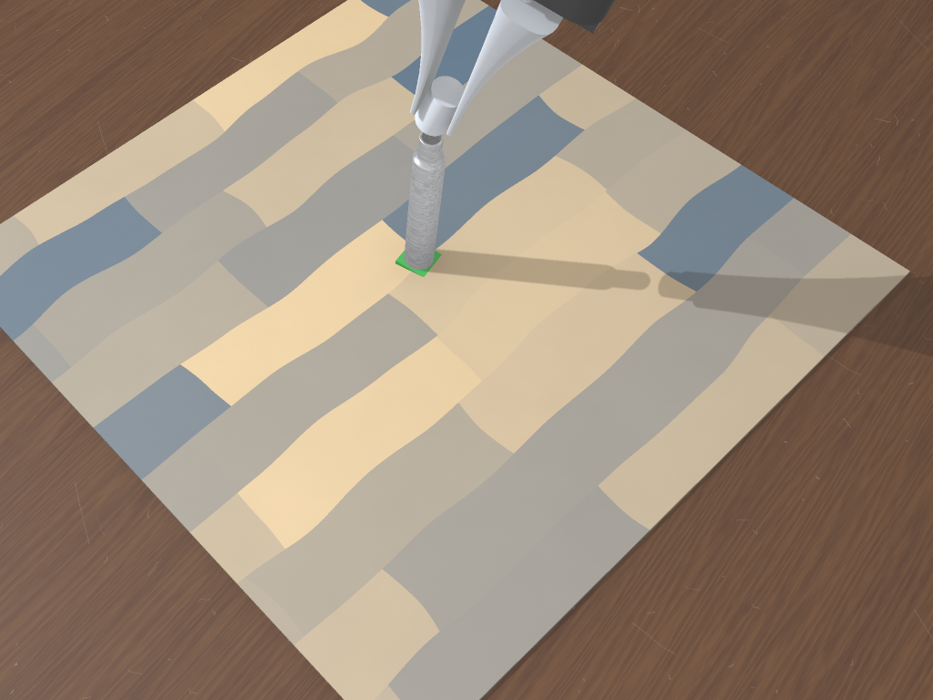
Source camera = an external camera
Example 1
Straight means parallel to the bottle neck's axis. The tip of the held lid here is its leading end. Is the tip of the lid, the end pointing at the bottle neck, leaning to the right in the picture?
No

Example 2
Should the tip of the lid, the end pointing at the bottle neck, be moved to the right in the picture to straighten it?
Yes

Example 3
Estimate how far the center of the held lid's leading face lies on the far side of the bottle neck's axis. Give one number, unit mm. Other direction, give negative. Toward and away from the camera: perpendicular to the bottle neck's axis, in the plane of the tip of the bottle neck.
0

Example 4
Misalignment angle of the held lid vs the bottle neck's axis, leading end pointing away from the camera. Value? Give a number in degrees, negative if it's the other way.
6.4

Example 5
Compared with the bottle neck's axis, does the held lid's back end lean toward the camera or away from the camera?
toward
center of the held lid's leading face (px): (431, 121)
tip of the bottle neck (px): (431, 136)
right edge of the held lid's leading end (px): (447, 125)
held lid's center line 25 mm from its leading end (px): (448, 92)
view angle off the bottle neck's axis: 39.6°
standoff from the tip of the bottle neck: 12 mm
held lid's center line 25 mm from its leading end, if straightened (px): (435, 84)
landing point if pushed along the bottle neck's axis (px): (429, 137)
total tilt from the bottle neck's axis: 15.6°
